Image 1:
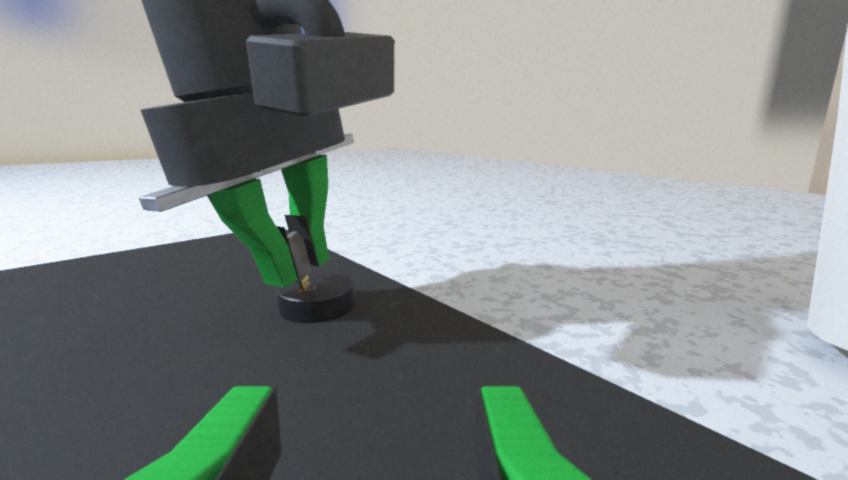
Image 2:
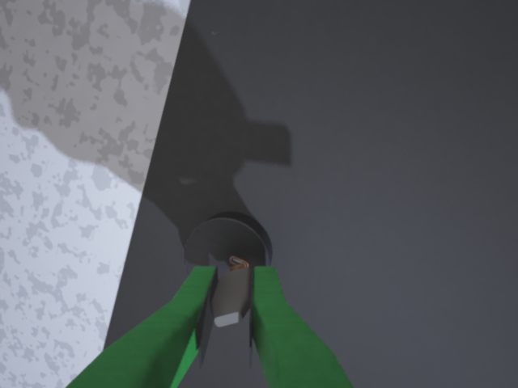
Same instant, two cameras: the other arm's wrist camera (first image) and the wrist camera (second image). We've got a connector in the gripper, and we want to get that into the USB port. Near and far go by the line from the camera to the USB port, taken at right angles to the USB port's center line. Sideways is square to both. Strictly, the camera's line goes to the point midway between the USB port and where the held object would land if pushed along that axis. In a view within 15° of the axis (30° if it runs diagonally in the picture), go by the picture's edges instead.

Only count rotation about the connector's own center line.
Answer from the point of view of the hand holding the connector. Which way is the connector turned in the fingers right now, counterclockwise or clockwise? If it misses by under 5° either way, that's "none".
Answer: counterclockwise

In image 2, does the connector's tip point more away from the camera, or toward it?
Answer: away

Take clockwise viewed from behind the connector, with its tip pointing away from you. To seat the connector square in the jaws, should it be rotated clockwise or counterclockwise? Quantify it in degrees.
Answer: 17° clockwise

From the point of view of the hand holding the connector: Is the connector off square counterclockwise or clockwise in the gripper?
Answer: counterclockwise

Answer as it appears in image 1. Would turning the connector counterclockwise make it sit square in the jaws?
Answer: no
